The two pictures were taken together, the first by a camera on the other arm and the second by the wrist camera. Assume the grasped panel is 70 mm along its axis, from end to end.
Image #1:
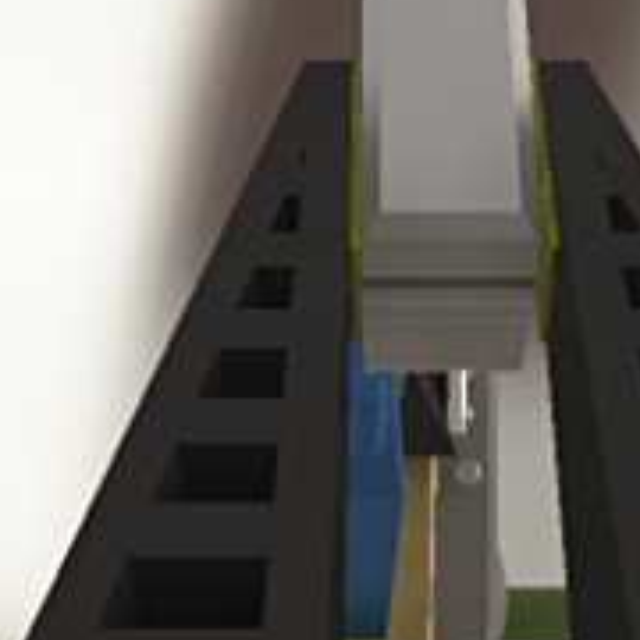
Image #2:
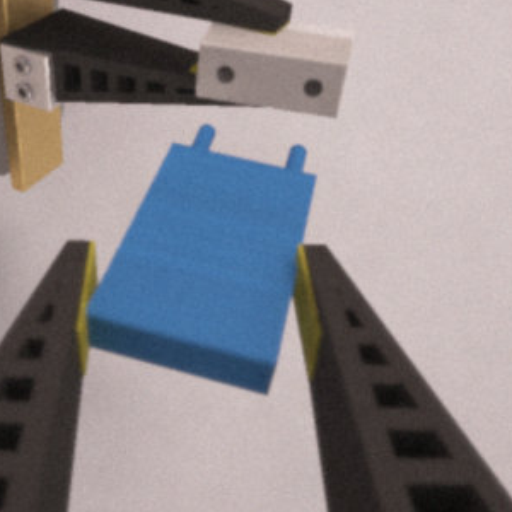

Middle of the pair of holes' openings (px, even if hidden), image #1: (438, 208)
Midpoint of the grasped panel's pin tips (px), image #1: (362, 294)
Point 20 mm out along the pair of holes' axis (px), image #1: (433, 310)
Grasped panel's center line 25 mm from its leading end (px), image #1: (357, 401)
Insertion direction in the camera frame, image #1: [0.00, -0.59, -0.81]
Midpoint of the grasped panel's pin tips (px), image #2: (252, 140)
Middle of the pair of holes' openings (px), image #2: (268, 81)
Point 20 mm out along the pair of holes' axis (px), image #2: (254, 117)
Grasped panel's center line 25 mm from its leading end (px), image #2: (231, 200)
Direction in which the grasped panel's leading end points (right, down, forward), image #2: [0.27, -0.64, 0.72]
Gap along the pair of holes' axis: 16.3 mm
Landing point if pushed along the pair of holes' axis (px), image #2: (263, 110)
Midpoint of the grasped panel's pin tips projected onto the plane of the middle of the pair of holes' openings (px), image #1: (360, 209)

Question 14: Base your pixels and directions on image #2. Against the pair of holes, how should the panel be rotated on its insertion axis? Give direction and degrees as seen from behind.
Anticlockwise 3.4°

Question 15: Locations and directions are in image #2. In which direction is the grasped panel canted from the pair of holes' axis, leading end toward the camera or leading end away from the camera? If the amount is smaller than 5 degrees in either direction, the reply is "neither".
neither

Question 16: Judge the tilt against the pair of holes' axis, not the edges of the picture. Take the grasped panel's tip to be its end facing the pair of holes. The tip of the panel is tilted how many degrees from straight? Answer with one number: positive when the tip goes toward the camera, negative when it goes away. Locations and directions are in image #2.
+2.3°

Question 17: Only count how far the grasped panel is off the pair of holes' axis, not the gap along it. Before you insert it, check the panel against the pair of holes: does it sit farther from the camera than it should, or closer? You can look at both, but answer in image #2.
Farther

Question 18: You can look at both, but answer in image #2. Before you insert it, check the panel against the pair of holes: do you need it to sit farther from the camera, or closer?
Closer

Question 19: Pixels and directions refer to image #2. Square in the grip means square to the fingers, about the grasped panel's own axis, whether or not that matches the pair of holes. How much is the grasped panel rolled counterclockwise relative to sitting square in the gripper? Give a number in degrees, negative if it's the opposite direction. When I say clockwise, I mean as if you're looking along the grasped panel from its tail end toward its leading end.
-4.7
